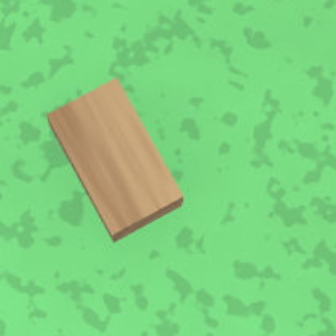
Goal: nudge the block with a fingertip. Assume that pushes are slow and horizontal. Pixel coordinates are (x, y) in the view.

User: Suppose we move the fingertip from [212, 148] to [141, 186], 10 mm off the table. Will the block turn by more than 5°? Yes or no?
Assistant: Yes
